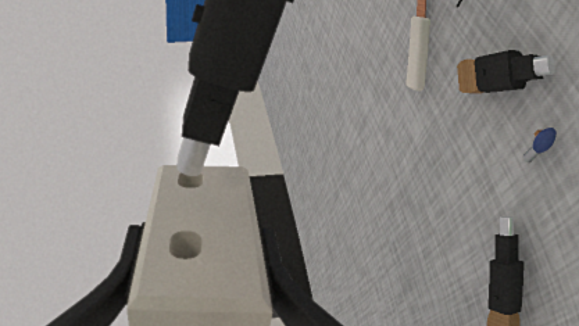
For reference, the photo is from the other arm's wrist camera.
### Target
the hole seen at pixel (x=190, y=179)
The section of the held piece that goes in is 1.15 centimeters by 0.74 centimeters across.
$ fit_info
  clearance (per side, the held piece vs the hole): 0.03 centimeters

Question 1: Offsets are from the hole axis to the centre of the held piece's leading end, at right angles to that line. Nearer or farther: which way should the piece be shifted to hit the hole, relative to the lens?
Farther
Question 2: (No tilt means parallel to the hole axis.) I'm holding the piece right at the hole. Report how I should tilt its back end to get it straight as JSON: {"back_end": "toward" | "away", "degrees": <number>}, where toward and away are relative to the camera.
{"back_end": "away", "degrees": 5.9}
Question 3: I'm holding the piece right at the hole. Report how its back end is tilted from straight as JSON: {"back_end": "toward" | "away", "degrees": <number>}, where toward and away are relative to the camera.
{"back_end": "toward", "degrees": 5.9}
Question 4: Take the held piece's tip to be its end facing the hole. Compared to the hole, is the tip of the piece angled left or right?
Left.
